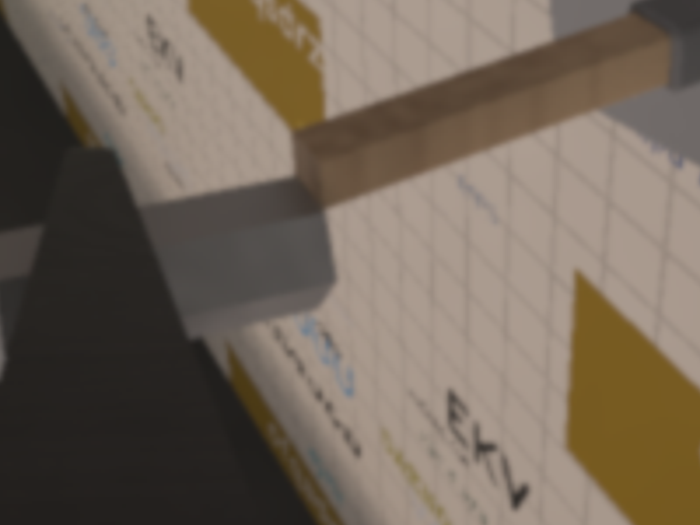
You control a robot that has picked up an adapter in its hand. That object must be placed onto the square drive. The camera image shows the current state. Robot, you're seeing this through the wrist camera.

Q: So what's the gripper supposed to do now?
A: Tilt the adapter's back end 8 degrees down in the image and 3 degrees farther from the camera, pivoting on its leading end. Roll it 30 degrees counterclockwise, as seen from its back end. Move the adapter 6.7 mm up in the image and 2.4 mm closer to the camera. Then slide it straight on.
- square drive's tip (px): x=306, y=170
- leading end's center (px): x=309, y=241
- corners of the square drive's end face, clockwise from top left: x=290, y=129, x=319, y=161, x=323, y=212, x=295, y=179
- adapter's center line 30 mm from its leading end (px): x=23, y=302
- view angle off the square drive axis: 71 degrees
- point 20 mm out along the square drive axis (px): x=125, y=235
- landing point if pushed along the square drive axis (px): x=323, y=236
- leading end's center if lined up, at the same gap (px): x=292, y=175
